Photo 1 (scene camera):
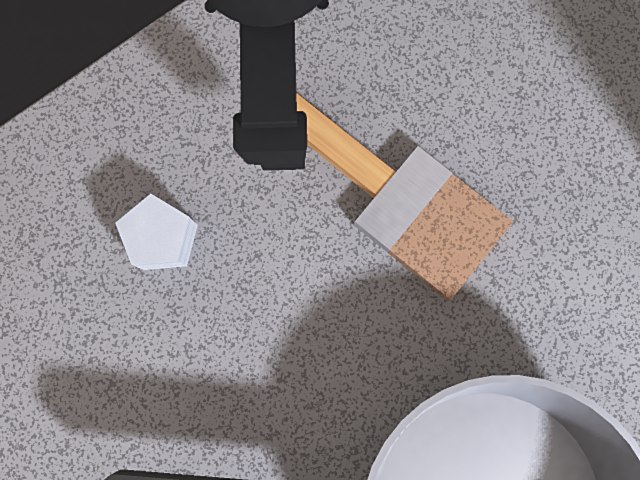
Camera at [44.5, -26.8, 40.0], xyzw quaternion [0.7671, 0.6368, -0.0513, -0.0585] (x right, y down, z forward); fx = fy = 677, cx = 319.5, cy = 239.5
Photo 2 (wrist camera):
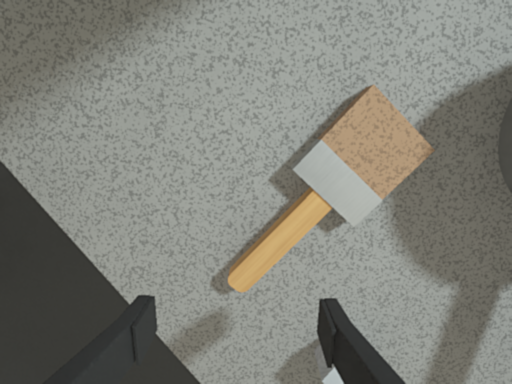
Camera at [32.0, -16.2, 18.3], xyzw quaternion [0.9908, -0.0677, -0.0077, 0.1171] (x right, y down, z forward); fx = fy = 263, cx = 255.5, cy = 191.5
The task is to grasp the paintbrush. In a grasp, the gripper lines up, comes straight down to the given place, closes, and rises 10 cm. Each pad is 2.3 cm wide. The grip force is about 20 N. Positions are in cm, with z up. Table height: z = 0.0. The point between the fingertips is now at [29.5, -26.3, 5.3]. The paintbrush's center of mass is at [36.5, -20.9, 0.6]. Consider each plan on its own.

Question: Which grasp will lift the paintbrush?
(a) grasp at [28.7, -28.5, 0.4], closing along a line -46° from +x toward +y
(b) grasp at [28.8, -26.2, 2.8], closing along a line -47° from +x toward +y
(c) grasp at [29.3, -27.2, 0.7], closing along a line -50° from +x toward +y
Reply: (c)
